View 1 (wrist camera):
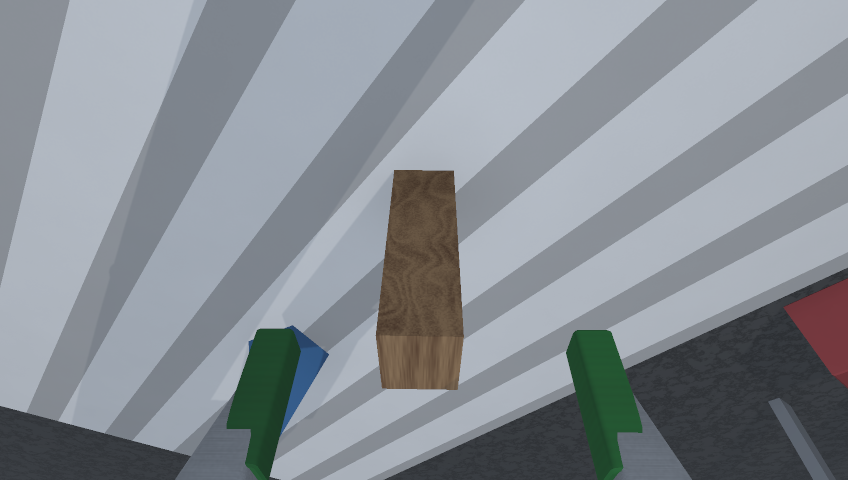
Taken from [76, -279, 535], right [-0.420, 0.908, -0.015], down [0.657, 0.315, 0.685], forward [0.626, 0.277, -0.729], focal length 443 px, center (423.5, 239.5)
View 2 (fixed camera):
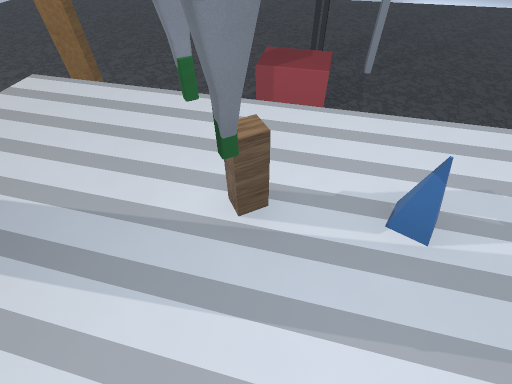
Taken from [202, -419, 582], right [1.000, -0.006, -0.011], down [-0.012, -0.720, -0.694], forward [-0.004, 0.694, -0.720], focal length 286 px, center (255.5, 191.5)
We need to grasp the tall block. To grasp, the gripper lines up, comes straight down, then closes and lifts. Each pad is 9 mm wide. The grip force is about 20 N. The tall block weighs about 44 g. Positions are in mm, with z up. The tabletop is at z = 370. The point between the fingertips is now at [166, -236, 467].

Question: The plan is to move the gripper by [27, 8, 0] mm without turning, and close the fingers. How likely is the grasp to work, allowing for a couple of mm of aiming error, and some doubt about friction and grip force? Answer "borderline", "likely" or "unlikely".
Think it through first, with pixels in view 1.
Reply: Open fingertips: [300, 391] and [534, 393]
Their height above the table: 97 mm
Way in: clear.
Between the pads: nothing. They close 10 mm short of it.
Answer: unlikely

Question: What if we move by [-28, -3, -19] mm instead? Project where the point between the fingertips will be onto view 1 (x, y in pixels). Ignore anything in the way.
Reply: [467, 218]

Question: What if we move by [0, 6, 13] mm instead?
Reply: [454, 392]

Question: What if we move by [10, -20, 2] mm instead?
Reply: [349, 345]

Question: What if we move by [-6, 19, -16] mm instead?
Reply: [500, 302]

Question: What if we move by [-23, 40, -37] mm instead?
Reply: [576, 237]

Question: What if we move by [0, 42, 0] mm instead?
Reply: [562, 377]

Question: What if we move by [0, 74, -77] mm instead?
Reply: [584, 233]

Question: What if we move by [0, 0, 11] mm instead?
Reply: [432, 378]
